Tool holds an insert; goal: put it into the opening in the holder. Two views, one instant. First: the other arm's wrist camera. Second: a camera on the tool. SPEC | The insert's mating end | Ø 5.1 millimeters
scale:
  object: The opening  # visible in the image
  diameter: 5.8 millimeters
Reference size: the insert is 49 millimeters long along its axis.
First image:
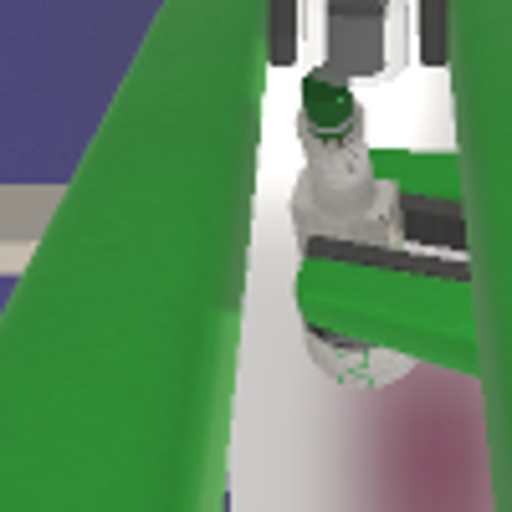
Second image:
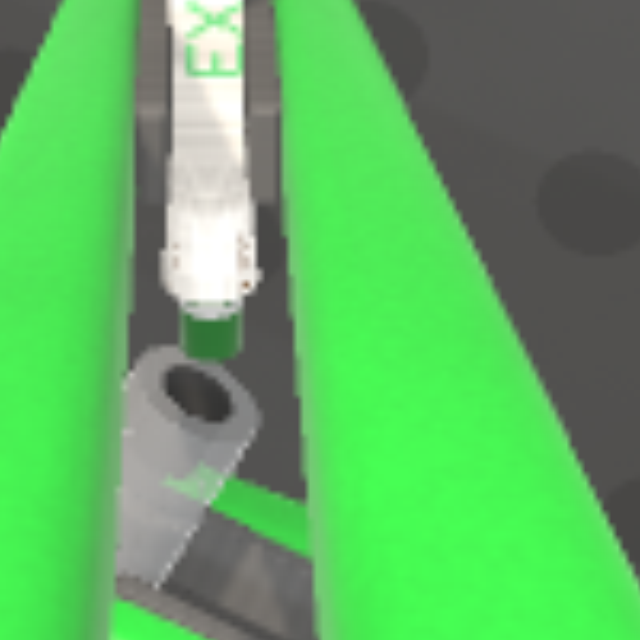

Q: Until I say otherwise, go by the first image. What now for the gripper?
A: Swing the insert's back end 6 deg left and 26 deg toward the camera, pivoting on its tip. Move the insert 3 mm right and 1 mm toward the camera. Then push it straight in.
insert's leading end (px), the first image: [324, 83]
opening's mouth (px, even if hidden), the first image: [354, 63]
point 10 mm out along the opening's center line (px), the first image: [352, 155]
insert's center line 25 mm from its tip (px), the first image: [348, 223]
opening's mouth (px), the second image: [198, 393]
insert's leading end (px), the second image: [211, 343]
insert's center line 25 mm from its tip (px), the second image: [207, 56]
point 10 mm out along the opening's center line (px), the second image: [256, 295]
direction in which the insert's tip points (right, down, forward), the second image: [0.01, 0.93, 0.38]
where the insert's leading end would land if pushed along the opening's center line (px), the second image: [196, 369]
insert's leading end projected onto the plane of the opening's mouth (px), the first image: [325, 58]

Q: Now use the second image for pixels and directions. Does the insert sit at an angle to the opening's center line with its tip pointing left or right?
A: right

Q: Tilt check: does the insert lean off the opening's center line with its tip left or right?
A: right

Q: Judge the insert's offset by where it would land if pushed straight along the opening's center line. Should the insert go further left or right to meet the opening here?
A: right
